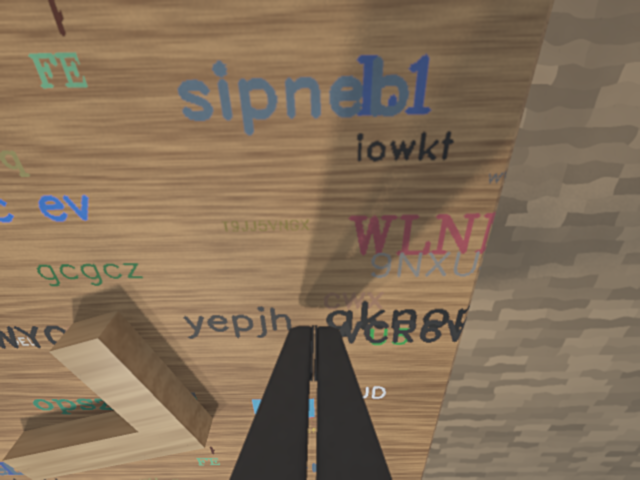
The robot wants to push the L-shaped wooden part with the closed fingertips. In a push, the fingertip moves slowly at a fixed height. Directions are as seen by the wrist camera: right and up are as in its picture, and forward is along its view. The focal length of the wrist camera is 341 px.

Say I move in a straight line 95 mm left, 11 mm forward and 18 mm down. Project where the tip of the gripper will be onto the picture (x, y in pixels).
[66, 368]

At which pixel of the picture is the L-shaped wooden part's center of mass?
[115, 418]

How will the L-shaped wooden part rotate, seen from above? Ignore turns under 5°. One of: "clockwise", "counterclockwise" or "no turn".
counterclockwise

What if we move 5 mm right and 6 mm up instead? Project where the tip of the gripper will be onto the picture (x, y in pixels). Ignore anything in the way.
[328, 310]

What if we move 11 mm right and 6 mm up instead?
[347, 313]
